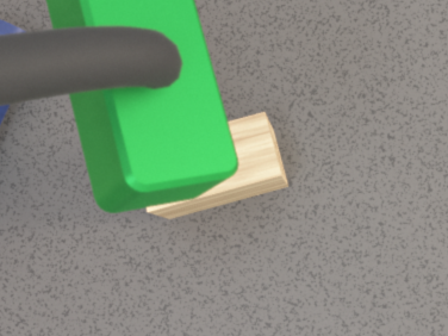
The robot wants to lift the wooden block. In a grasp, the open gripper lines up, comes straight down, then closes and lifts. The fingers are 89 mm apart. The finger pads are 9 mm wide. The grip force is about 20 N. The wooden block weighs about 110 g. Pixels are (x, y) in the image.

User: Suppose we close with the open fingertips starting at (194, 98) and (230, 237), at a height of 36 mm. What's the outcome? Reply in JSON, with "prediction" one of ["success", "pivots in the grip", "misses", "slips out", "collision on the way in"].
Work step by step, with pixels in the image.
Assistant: Way in: clear.
The fingers overlap it by 25 mm from their tips.
Width at the pads: 39 mm
Once gripped, the pads press on it head-on.
Weight: about 110 g
Center of mass: (214, 168), 1 mm horizontally from the middle of where it's gripped
The pads can hold that.
Answer: {"prediction": "success"}
